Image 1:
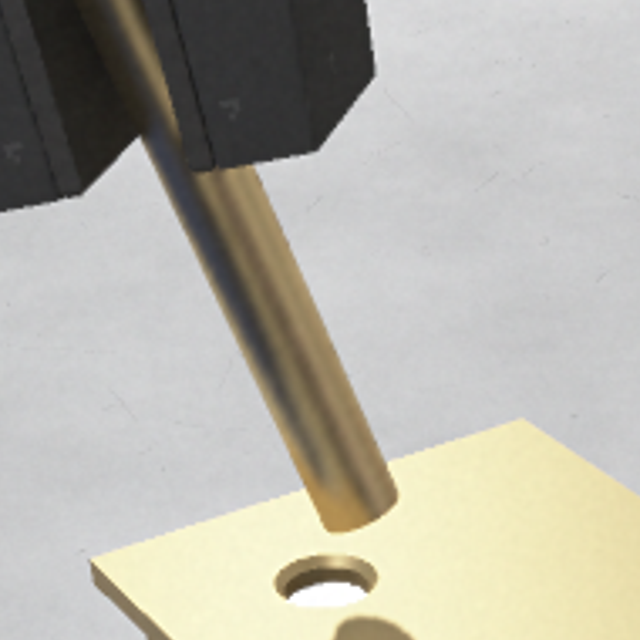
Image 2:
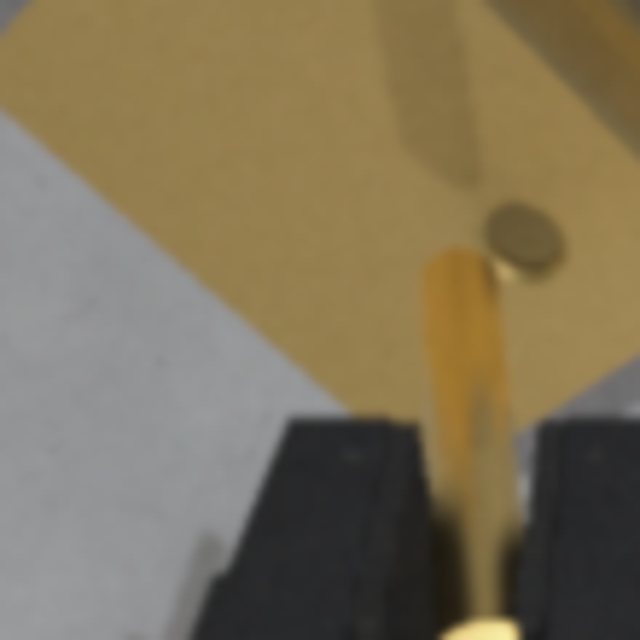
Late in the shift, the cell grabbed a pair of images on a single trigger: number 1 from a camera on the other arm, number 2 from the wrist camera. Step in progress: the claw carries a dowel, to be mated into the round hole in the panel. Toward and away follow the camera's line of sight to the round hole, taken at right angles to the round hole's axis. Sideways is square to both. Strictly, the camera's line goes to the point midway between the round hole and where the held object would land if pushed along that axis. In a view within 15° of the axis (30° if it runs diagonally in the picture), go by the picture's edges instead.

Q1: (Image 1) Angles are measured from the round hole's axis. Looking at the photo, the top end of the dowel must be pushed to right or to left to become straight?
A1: right
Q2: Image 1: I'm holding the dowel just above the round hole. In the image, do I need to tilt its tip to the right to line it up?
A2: No
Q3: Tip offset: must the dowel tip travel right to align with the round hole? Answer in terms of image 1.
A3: no
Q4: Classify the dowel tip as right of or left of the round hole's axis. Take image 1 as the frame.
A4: right
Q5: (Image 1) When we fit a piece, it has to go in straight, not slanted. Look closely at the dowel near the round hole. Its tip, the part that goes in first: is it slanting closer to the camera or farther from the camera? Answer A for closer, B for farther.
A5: A
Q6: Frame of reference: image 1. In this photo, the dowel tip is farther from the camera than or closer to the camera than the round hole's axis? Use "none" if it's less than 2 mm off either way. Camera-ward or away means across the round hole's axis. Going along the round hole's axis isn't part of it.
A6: none
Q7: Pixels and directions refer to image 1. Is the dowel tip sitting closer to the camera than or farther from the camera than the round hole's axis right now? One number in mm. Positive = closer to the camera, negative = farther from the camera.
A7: 0.6
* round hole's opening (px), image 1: [326, 579]
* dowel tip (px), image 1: [361, 510]
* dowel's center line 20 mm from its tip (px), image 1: [228, 220]
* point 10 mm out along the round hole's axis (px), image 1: [314, 440]
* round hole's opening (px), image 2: [519, 243]
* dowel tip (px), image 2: [459, 281]
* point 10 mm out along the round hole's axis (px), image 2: [477, 324]
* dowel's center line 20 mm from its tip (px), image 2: [472, 461]
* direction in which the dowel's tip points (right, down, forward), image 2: [-0.16, -0.63, 0.76]
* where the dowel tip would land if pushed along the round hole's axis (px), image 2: [482, 240]
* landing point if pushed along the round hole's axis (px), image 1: [366, 581]
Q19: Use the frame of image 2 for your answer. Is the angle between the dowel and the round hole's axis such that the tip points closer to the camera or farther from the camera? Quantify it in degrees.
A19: 11° farther
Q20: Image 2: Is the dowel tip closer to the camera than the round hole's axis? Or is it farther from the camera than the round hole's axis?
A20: farther
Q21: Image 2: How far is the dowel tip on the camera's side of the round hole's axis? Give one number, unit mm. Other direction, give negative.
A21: -1.4
